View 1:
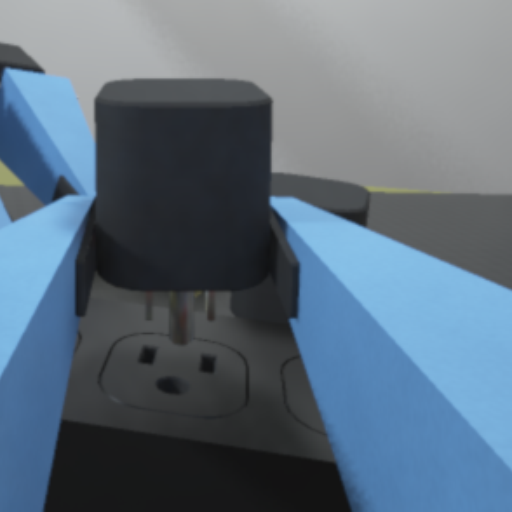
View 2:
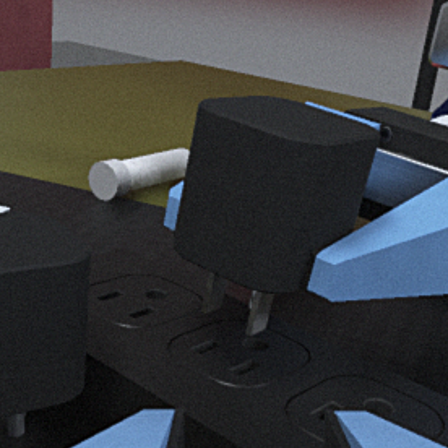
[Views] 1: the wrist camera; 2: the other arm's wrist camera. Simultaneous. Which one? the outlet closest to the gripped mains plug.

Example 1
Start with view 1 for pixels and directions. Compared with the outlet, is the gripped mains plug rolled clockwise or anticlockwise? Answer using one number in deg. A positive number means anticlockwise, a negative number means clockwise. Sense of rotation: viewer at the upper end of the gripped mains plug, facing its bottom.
7
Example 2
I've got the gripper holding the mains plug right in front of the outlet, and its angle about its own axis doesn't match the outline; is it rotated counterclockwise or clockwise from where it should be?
It's rotated 7° counterclockwise from where it should be.
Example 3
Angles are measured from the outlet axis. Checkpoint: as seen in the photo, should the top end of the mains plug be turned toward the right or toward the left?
right
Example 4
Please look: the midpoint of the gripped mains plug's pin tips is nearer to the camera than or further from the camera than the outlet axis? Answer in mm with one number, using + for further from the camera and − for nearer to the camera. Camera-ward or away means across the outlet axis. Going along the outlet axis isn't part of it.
-0.1
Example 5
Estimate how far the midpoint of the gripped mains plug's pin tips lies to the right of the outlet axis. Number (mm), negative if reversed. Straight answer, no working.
0.1
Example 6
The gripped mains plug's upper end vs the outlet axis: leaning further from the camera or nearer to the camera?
Nearer
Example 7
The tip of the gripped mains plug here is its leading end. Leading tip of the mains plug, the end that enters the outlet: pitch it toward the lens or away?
Toward the lens
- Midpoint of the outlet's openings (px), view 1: (175, 370)
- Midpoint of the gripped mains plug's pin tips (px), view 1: (180, 326)
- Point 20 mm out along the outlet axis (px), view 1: (184, 275)
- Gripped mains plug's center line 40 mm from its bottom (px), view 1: (181, 130)
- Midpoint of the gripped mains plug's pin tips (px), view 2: (244, 315)
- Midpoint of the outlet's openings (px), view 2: (240, 350)
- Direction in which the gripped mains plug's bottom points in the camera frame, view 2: [-0.20, 0.89, 0.40]
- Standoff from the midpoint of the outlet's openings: 9.4 mm
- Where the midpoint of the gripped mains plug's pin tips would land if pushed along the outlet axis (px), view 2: (239, 350)
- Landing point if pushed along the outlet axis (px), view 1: (176, 370)
